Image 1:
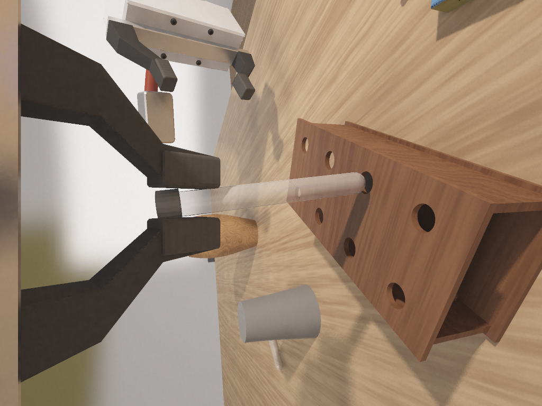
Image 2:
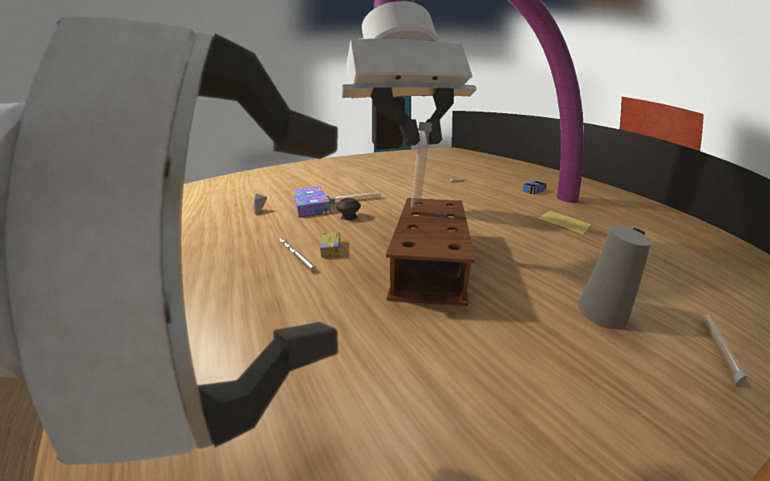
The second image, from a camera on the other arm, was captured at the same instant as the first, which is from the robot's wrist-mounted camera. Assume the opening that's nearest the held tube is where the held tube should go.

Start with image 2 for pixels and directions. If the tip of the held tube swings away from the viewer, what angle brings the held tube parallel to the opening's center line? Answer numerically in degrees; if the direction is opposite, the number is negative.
-1.4
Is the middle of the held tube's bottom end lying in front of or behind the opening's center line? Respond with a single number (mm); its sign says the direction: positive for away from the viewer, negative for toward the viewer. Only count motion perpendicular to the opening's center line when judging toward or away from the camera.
2.8
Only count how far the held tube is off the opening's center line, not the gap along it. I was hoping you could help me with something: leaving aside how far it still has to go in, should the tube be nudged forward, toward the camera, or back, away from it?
forward
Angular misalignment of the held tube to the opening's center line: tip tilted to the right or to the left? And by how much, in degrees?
left, 6.1°
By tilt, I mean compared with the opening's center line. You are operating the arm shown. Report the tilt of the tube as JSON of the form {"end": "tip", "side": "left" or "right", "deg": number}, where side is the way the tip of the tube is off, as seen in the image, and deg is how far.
{"end": "tip", "side": "left", "deg": 6.1}
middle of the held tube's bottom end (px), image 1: (363, 182)
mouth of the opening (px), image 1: (365, 182)
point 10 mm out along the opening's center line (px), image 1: (344, 183)
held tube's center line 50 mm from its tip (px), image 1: (243, 196)
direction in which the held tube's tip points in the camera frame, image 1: [0.96, -0.12, 0.25]
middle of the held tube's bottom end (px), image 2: (414, 209)
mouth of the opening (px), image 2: (416, 213)
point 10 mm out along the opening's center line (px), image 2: (416, 203)
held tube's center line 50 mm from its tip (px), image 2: (421, 155)
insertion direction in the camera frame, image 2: [0.02, 0.91, 0.42]
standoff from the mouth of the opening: 3.1 mm
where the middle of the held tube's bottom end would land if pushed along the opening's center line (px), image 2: (414, 212)
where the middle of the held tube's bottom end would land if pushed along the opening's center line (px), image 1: (370, 182)
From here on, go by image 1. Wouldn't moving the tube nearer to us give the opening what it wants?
No
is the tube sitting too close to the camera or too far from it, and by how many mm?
too close to the camera, 3.0 mm
